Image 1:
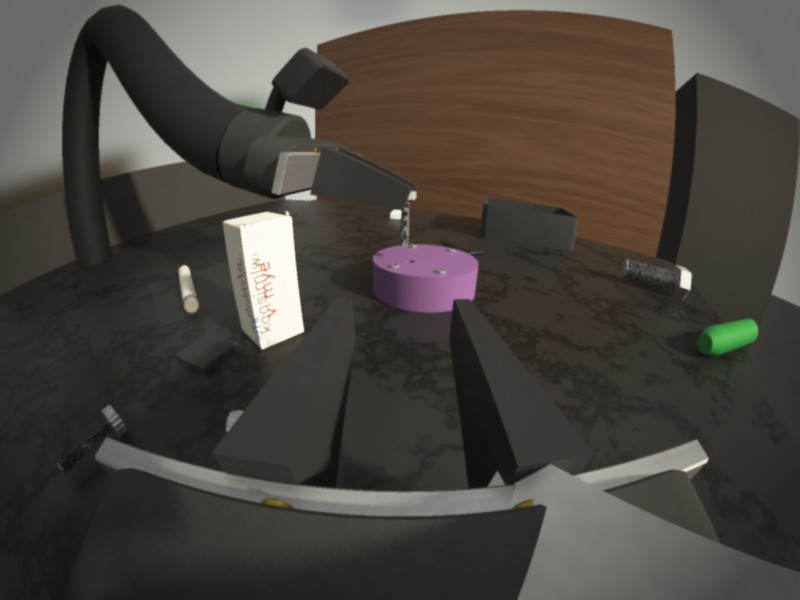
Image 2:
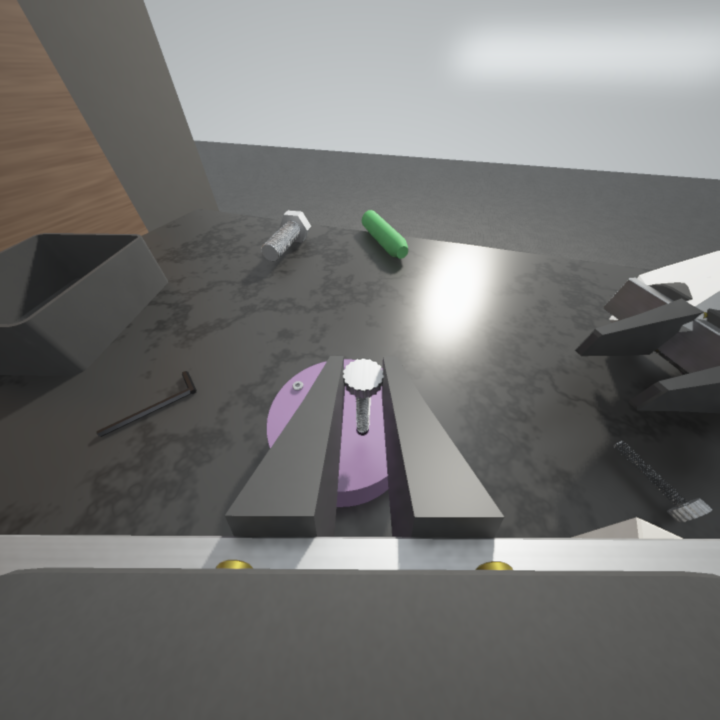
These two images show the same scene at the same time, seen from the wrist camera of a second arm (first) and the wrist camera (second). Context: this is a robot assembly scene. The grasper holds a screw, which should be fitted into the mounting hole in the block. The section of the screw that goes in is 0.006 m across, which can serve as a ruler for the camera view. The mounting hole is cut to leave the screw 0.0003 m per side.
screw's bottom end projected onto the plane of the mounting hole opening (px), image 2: (362, 438)
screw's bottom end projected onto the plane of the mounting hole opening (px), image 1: (403, 260)
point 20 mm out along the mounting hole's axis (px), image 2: (362, 408)
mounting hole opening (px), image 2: (362, 429)
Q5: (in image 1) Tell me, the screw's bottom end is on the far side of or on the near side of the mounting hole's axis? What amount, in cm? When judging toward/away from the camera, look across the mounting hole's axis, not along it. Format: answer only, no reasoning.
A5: far side, 0.1 cm
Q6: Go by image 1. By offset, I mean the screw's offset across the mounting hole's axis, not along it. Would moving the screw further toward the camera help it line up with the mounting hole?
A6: Yes
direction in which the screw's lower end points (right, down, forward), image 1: [-0.03, 0.90, 0.44]
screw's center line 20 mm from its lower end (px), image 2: (363, 402)
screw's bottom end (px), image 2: (362, 426)
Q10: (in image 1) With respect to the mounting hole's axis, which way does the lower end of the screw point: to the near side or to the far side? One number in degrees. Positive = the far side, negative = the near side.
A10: 0
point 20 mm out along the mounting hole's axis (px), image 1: (410, 234)
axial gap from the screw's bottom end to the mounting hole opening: 1.1 cm
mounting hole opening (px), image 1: (409, 261)
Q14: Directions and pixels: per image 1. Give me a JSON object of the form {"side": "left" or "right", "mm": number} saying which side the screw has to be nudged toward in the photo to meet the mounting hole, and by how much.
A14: {"side": "right", "mm": 4}
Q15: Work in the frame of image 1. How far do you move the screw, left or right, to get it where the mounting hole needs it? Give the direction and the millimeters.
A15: 4 mm right
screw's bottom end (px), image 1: (404, 245)
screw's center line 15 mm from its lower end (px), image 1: (404, 224)
